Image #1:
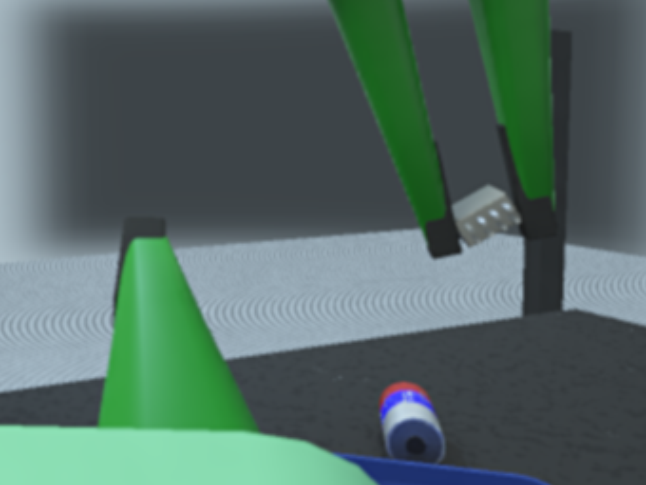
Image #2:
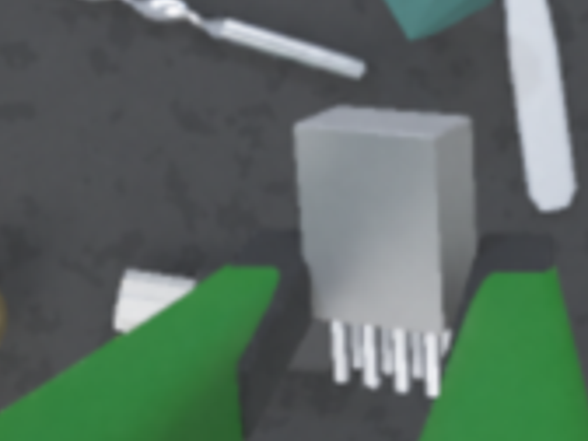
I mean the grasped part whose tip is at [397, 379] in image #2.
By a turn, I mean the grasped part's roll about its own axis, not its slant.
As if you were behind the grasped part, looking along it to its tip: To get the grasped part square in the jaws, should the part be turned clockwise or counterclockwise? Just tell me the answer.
Counterclockwise
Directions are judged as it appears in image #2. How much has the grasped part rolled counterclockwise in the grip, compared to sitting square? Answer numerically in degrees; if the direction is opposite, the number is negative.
-18
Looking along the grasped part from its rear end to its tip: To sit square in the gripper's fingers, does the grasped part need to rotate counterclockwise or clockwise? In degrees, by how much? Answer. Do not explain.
18° counterclockwise
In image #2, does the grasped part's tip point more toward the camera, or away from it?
Away
